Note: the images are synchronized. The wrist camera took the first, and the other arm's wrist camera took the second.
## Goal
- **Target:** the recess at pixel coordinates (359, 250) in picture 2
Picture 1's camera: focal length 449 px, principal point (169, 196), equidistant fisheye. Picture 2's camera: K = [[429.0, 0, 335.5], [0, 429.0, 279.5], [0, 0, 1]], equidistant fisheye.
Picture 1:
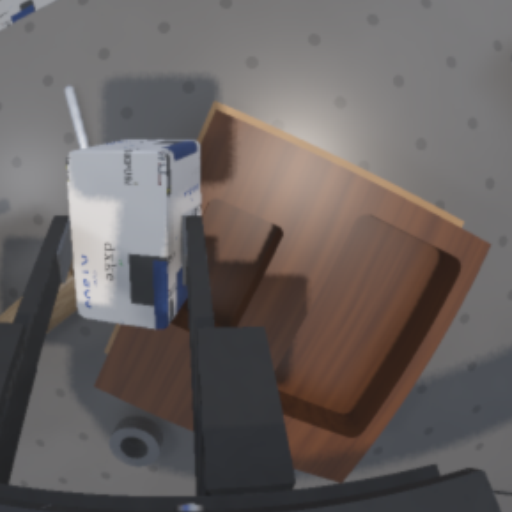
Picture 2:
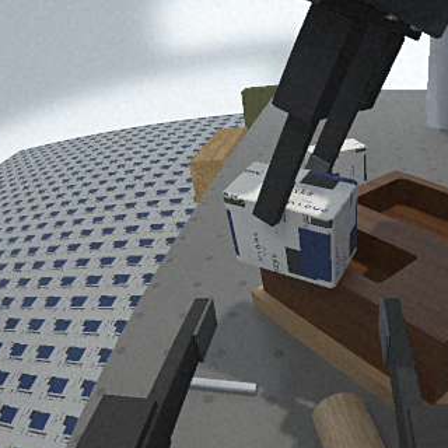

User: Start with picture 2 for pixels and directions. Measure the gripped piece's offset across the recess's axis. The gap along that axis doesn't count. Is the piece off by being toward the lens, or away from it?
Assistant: Toward the lens, 10 mm.
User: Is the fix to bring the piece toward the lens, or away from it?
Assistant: Away from the lens, 10 mm.
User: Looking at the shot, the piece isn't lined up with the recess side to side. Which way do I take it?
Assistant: Right
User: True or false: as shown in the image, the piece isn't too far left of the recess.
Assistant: False
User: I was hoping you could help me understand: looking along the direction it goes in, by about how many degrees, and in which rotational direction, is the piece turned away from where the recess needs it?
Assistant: 23° counterclockwise
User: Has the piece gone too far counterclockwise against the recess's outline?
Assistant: Yes
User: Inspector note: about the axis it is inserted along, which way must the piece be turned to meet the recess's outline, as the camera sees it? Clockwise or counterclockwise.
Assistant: clockwise
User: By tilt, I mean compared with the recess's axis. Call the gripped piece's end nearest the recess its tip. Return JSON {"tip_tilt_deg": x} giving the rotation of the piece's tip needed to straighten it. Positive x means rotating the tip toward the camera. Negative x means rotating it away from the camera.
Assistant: {"tip_tilt_deg": 10}
